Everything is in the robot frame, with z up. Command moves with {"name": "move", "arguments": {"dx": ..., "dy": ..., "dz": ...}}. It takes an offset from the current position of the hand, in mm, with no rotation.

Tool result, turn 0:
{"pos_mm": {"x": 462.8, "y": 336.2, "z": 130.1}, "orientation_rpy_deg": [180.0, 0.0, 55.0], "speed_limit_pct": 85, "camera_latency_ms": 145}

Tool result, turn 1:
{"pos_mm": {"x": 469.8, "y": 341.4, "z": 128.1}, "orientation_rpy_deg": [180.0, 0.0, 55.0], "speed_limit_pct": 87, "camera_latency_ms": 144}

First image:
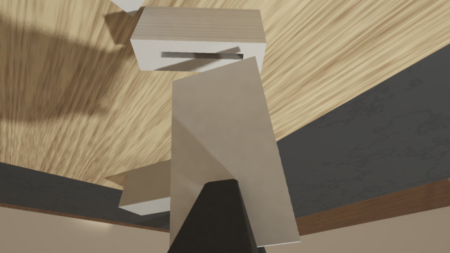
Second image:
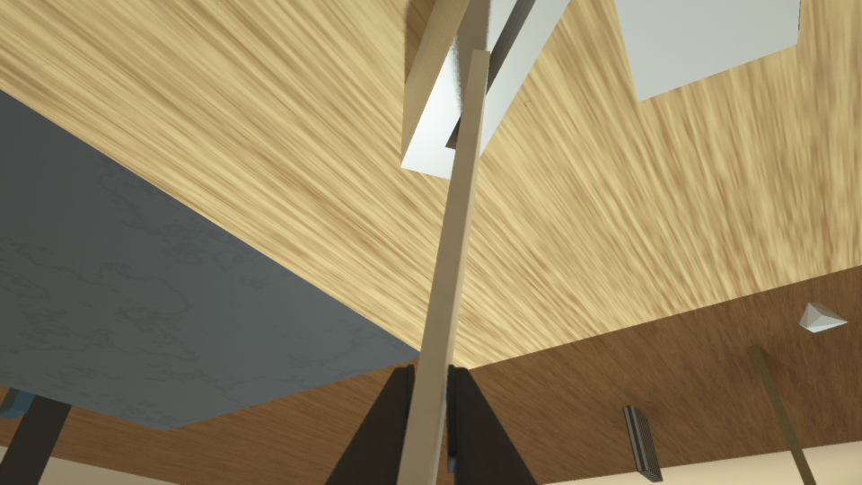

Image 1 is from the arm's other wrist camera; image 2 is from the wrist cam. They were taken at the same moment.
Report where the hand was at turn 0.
{"x": 462.8, "y": 336.2, "z": 130.1}
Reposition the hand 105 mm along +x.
{"name": "move", "arguments": {"dx": 105.0, "dy": 0.0, "dz": 0.0}}
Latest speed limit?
87%
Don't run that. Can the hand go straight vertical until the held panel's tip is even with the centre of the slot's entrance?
{"name": "move", "arguments": {"dx": 0.0, "dy": 0.0, "dz": -14.2}}
